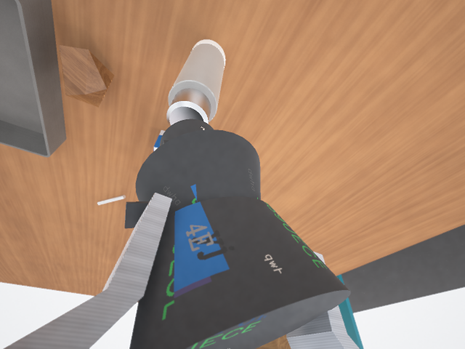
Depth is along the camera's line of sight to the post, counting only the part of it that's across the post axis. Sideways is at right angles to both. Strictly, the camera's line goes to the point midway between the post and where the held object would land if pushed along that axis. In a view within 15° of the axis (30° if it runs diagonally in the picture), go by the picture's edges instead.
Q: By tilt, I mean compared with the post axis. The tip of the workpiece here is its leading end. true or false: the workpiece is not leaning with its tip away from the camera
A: false

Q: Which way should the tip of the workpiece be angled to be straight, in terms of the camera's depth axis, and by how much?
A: Toward the camera, 10.0°

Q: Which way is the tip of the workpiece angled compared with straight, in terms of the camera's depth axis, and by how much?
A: Away from the camera, 10.0°

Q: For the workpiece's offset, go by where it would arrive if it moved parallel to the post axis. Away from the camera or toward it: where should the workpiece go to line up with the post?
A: Toward it

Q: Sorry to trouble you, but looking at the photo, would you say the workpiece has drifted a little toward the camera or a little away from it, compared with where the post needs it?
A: away

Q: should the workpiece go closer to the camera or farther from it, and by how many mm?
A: closer to the camera, 1.3 mm

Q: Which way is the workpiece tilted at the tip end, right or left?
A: Left

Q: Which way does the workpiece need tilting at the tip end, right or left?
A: Right

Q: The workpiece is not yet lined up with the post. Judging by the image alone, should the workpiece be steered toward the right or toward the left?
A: Toward the left

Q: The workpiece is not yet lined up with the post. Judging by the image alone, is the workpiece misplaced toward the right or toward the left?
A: Toward the right

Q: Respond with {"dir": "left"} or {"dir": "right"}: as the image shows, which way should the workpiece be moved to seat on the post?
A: {"dir": "left"}
